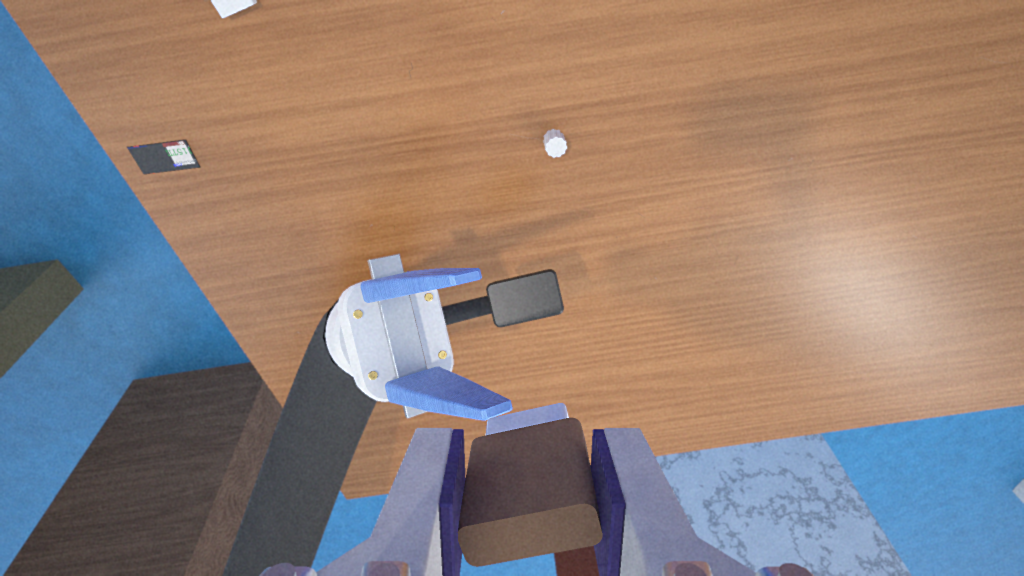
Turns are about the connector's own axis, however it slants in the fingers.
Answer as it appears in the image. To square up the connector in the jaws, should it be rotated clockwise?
yes

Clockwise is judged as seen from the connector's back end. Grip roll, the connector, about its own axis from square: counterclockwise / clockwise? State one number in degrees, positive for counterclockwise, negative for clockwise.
15

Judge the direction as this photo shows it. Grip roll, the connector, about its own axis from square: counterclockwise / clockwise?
counterclockwise
